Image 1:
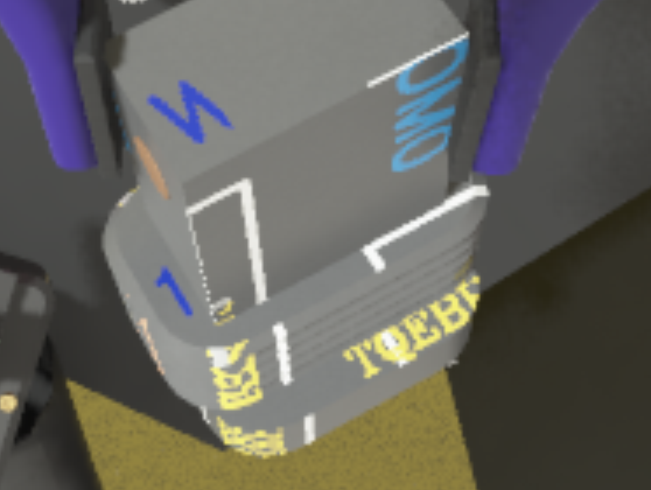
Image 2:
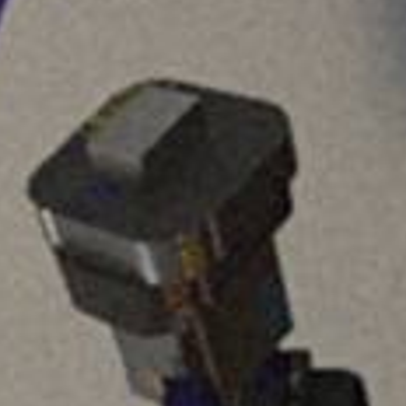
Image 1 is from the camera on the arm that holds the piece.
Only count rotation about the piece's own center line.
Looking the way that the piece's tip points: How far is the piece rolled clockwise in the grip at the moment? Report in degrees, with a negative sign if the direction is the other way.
-30

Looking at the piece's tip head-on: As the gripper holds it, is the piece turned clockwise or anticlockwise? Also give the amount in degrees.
Clockwise, 30°

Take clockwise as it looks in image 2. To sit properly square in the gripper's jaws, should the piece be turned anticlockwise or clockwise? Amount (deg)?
Anticlockwise, 30°
